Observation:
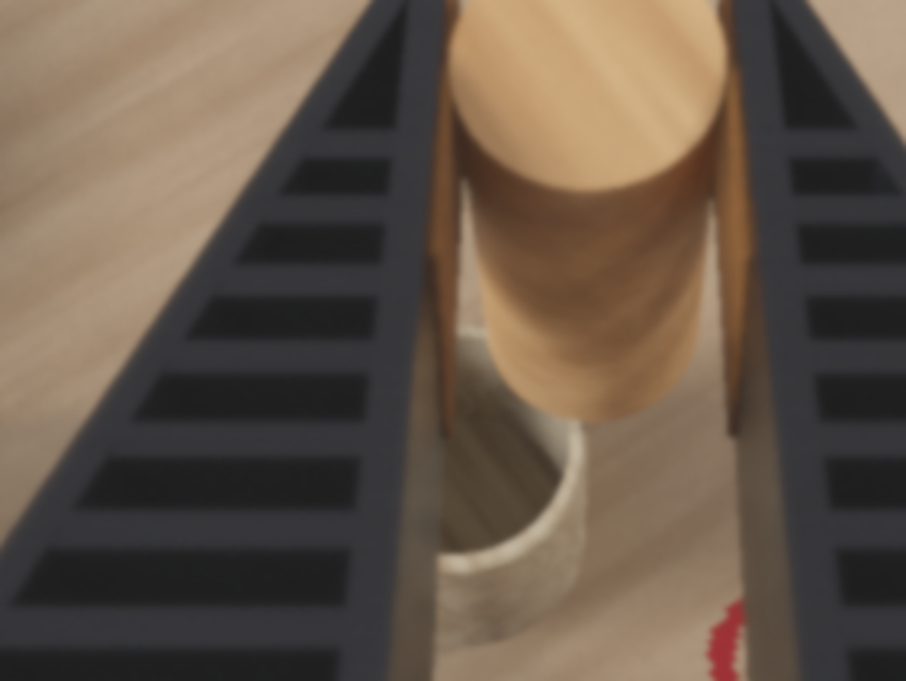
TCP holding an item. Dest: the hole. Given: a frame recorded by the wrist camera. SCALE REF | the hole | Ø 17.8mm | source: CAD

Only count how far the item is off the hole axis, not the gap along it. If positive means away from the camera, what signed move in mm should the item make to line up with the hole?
-8.8 mm

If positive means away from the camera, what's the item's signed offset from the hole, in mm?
+8.8 mm

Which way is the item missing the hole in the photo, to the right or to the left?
It's missing it to the right.

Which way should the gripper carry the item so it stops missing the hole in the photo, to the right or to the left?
It should carry it to the left.
